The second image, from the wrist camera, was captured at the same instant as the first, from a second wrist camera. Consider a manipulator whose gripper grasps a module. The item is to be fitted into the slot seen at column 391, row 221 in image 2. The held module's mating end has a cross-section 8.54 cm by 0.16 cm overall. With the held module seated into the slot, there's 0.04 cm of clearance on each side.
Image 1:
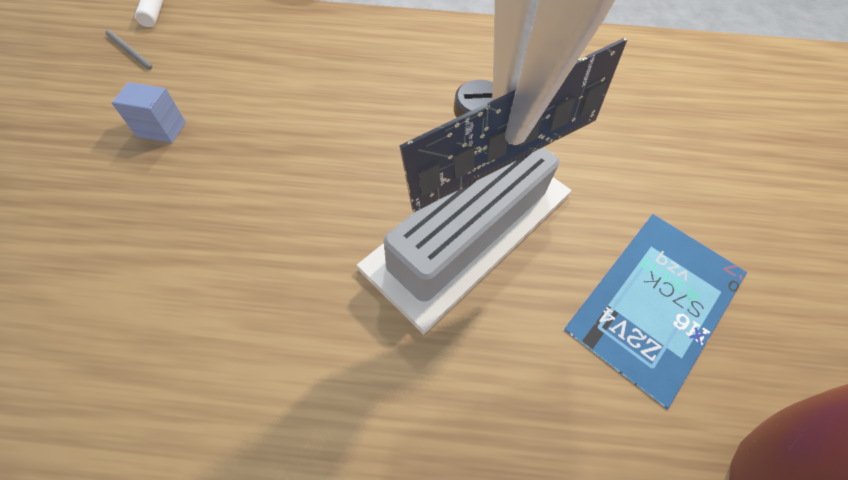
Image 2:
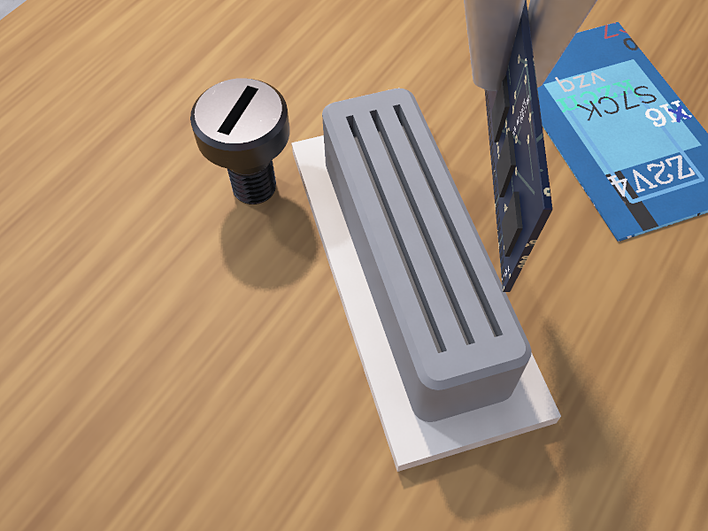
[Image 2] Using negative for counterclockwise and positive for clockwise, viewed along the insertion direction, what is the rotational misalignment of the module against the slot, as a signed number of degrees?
+17°

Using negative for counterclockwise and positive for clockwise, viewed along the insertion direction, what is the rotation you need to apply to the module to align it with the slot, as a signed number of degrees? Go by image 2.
-17°

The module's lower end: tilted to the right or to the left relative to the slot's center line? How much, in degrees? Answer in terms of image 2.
1° left

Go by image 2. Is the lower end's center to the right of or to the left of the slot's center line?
Right

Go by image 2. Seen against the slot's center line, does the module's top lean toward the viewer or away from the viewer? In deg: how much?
7° toward

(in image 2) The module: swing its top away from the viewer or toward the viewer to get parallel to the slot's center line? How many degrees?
7° away
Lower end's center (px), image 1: [506, 164]
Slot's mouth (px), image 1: [466, 186]
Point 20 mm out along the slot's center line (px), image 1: [471, 160]
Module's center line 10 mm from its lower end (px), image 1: [509, 147]
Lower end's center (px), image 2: [491, 127]
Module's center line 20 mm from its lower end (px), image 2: [506, 74]
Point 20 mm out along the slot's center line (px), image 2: [393, 179]
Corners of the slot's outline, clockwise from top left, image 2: [346, 119], [354, 117], [445, 346], [436, 349]
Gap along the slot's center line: 41 mm
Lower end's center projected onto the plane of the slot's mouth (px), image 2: [469, 223]
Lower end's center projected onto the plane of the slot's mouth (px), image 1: [489, 220]
